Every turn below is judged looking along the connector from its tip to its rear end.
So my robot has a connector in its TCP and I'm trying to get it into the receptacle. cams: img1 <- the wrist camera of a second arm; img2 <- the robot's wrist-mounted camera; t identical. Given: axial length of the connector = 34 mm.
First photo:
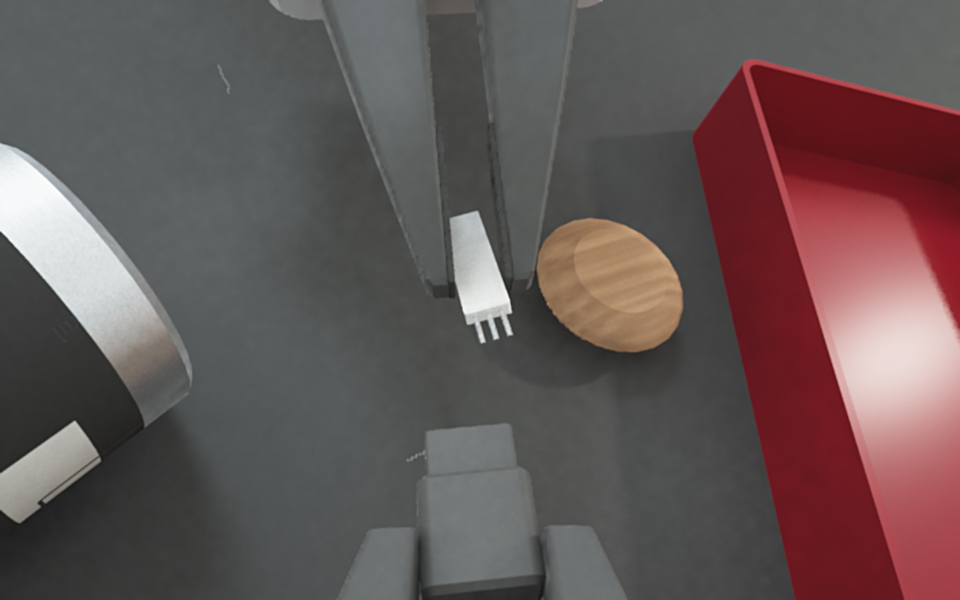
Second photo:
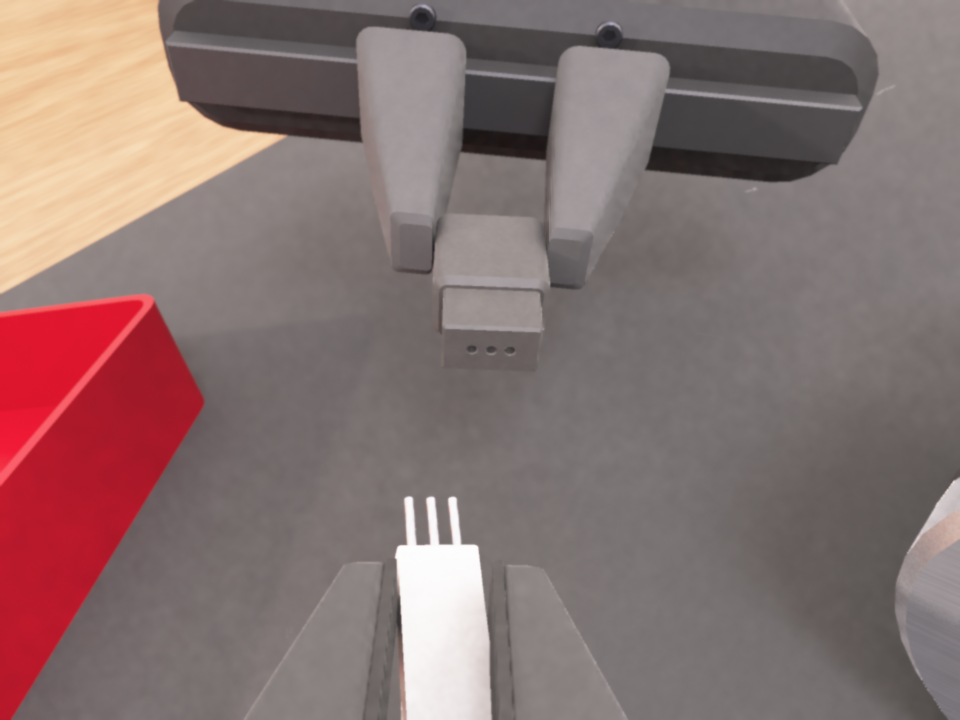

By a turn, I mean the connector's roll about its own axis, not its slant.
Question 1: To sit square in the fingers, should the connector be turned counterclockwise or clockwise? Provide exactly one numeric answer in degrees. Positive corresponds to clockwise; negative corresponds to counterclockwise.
+8.8
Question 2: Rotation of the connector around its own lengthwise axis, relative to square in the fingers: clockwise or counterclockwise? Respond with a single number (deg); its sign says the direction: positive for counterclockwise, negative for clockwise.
+8.8
